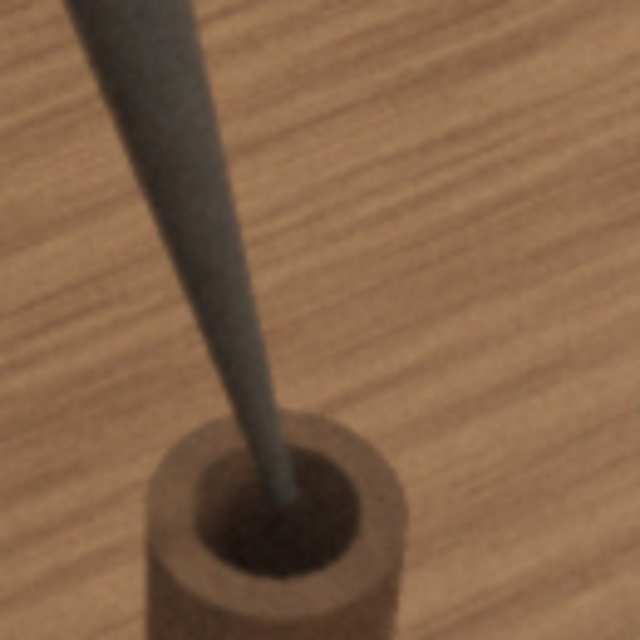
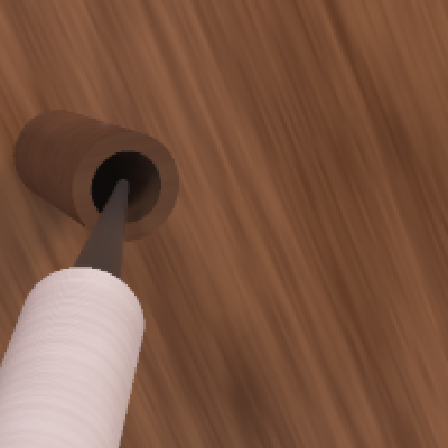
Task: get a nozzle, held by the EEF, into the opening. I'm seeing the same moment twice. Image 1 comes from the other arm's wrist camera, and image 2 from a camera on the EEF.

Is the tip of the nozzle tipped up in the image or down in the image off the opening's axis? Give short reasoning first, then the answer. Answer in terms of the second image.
Tip at [123, 184]
50 mm back along its center line: [73, 353]
If it were straight, that would be at [229, 235]
The difference has a component of 123.5 px down in the image
At about 9.36 px/mm, that's 123.5 / 9.36 = 13.2 mm
Its back end leans asin(13.2 / 50) = 15° that way, so its tip points up in the image
Answer: Up

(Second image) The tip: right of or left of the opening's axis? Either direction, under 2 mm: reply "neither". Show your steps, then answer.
Tip at [123, 184], opening at [126, 187]
Gap along the axis ≈ 0.5 mm
Pushed straight in, it lands at [122, 184]
Its miss has a component of 3.9 px left
Scale that way ≈ 7.18 px/mm
Offset = 3.9 / 7.18 = 0.5 mm
Answer: neither
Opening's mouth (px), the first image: [276, 509]
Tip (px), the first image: [282, 496]
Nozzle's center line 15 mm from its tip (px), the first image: [213, 273]
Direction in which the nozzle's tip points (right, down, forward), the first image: [0.27, 0.84, 0.46]
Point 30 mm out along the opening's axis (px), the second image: [183, 214]
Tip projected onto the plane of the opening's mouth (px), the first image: [282, 501]
